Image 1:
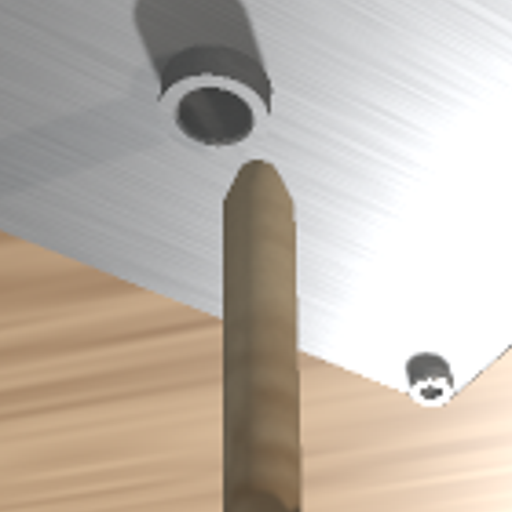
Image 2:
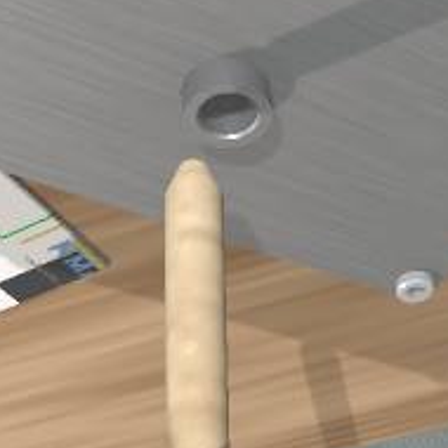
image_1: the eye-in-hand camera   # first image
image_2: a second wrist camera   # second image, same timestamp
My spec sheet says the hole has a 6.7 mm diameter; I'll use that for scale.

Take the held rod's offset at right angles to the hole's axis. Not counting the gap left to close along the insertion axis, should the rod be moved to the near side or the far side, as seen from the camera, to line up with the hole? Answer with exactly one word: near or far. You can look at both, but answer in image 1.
far
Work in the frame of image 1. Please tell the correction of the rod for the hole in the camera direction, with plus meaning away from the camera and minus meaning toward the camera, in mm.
+1 mm
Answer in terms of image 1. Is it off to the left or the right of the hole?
right
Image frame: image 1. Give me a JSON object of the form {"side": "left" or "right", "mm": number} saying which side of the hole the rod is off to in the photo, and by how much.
{"side": "right", "mm": 4}
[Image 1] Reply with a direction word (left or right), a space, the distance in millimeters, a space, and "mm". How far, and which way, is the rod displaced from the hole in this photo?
right 4 mm
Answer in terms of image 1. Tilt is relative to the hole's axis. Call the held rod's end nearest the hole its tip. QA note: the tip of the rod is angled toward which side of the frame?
Left
